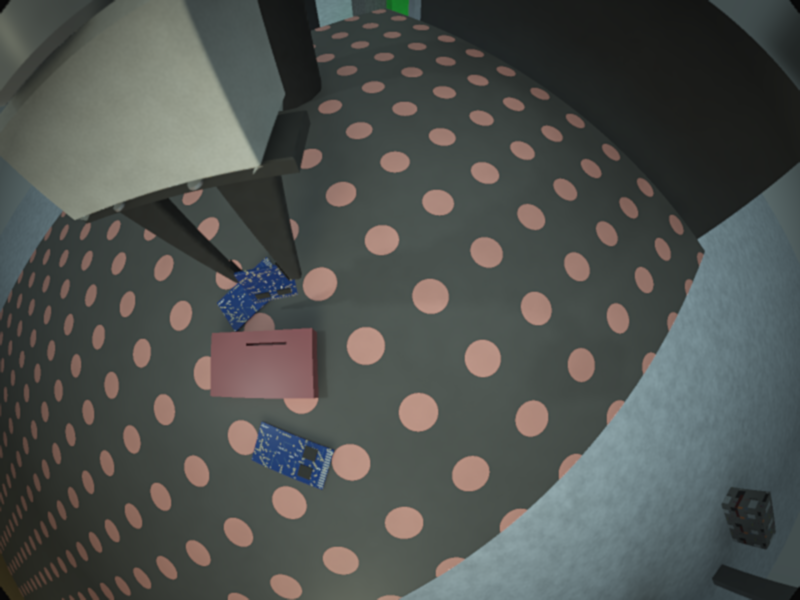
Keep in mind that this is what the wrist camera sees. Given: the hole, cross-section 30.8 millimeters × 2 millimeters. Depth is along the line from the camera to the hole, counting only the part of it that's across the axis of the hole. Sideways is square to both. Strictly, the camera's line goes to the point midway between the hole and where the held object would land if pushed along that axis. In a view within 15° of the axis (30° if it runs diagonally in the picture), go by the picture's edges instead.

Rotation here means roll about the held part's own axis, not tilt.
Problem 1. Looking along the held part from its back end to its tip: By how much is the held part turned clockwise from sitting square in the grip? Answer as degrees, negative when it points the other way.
-13.2
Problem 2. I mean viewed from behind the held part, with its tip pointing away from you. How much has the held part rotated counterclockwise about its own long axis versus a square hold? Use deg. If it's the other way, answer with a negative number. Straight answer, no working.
13.2
